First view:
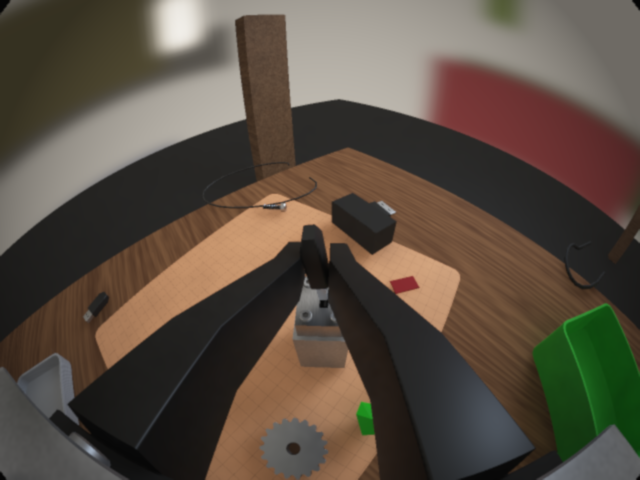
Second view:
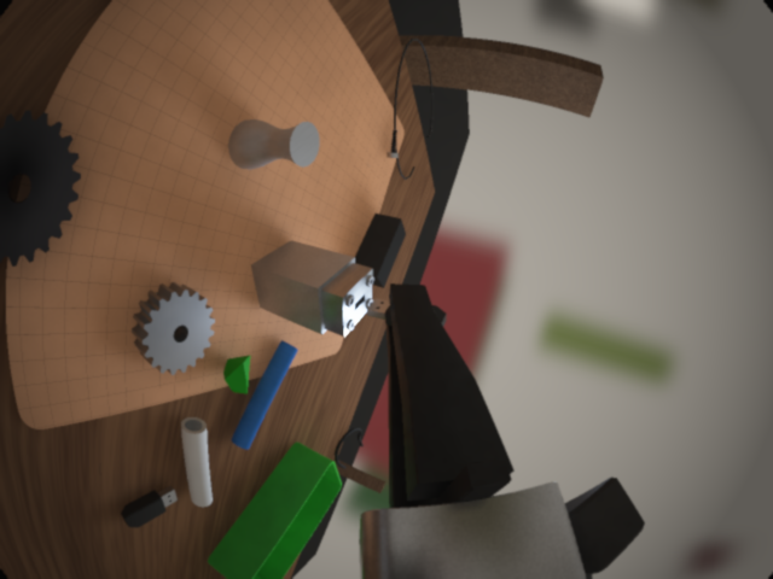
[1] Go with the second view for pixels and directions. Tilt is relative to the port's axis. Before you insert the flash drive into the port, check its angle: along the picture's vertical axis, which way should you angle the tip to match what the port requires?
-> Up
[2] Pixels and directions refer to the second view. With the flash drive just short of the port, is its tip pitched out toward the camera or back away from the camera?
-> Back away from the camera
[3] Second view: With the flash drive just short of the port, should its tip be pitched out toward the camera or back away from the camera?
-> Out toward the camera
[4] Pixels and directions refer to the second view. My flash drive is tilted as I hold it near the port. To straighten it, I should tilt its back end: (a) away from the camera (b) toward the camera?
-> a
